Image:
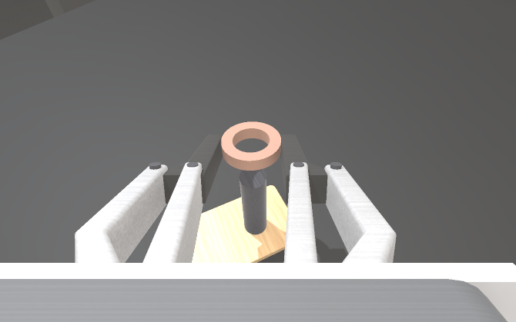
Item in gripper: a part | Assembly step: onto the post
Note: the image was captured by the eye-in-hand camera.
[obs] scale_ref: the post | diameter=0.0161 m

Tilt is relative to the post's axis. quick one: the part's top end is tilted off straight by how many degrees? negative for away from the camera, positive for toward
-9°
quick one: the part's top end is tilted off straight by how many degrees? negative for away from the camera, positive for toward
-9°
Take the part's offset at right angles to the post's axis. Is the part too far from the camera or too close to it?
Too far from the camera, by 4 mm.
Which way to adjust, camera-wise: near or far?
Near.
